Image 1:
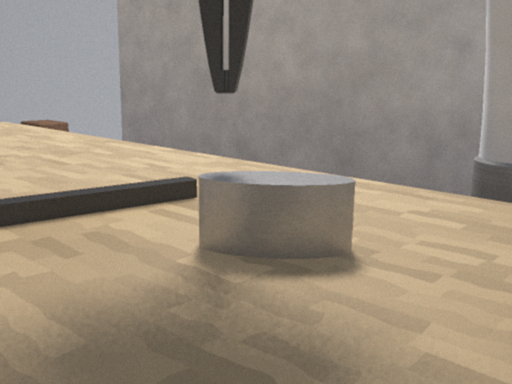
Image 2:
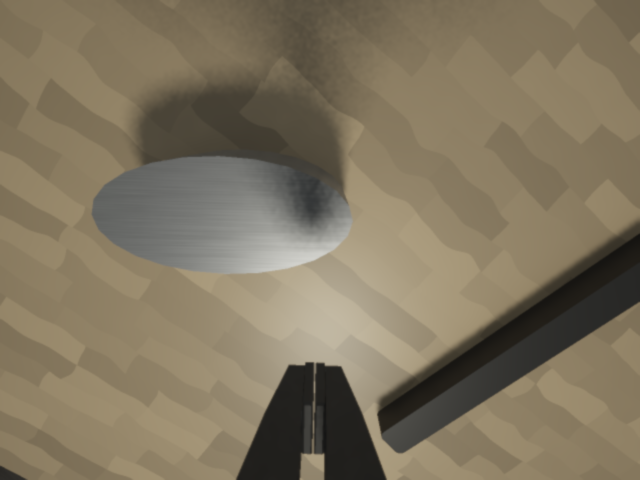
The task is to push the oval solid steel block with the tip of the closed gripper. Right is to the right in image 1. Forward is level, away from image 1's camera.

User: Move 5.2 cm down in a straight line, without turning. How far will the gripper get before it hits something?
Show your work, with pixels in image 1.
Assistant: Path of the gripper's tip: [225, 93] to [225, 174]
Height above the table: 9.0 cm to 3.8 cm
Nothing is in the way.
Answer: All the way
